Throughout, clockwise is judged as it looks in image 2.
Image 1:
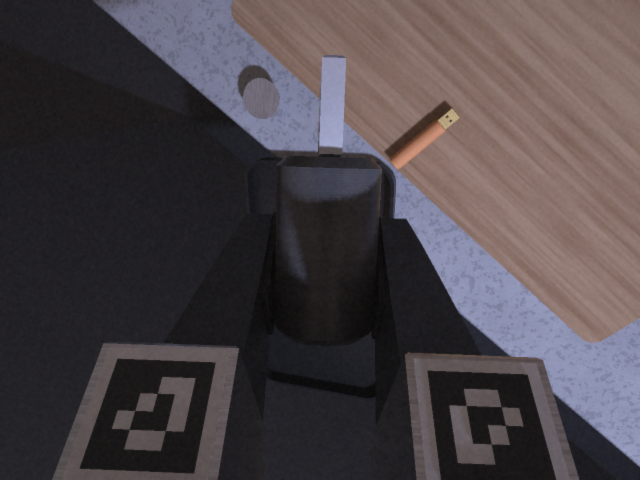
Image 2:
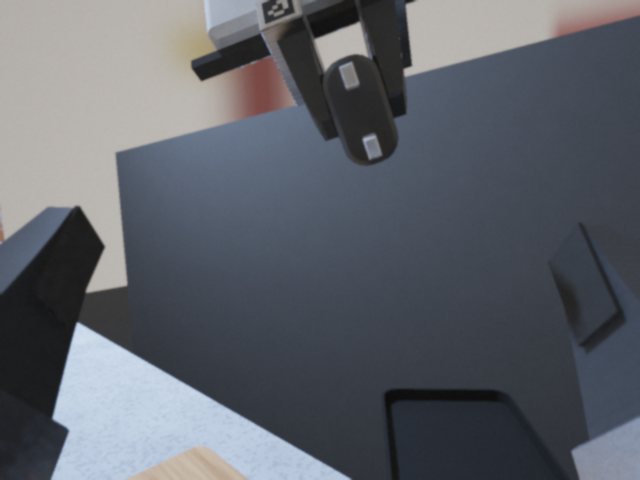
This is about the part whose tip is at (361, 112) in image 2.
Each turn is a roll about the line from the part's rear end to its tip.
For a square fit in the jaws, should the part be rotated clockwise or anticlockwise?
clockwise
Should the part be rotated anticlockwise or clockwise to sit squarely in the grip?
clockwise
